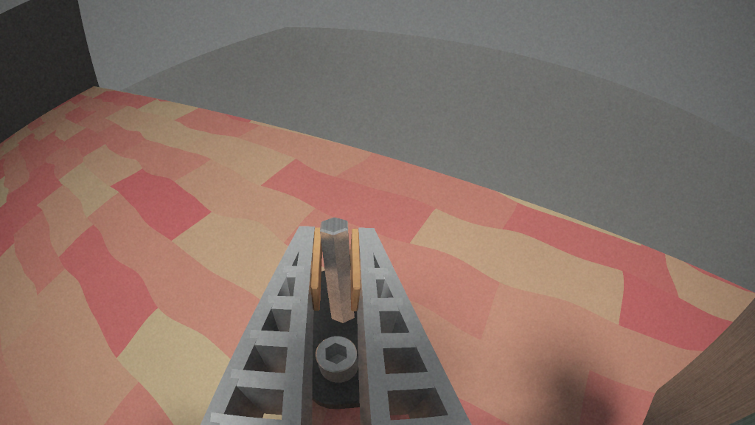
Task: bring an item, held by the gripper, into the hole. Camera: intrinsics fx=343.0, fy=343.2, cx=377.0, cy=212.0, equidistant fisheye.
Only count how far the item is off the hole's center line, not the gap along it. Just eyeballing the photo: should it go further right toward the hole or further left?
It should go further left.
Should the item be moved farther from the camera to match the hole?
No
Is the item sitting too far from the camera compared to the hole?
Yes
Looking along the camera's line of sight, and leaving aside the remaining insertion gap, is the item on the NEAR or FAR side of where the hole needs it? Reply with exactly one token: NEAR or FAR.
FAR
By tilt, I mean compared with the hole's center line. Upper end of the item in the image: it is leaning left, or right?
right
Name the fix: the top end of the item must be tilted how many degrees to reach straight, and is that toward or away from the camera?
9 degrees toward the camera
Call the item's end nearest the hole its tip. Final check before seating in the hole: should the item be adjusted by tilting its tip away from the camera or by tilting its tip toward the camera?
It should be adjusted by tilting its tip 9° away from the camera.
